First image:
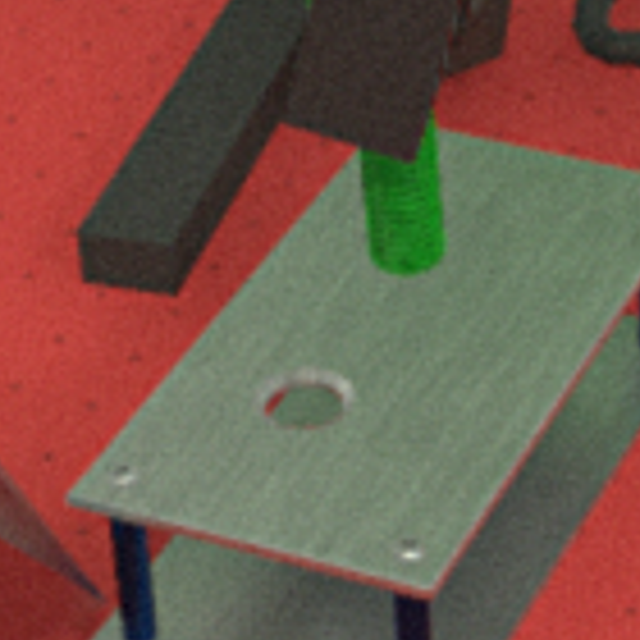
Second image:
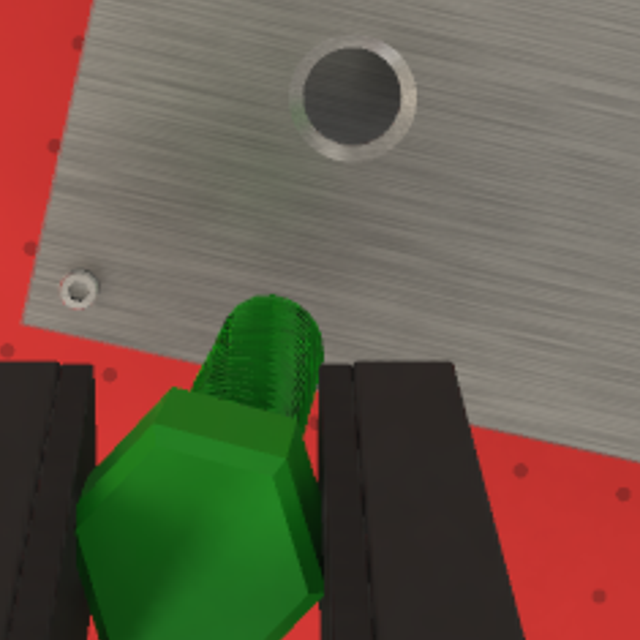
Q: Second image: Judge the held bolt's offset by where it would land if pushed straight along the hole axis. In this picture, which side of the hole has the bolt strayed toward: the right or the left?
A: It has strayed toward the left.
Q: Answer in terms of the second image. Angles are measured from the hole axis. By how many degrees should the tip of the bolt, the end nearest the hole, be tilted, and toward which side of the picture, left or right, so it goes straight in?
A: 6° to the left
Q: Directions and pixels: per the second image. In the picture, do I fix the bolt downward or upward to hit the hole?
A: Fix it upward in the picture.
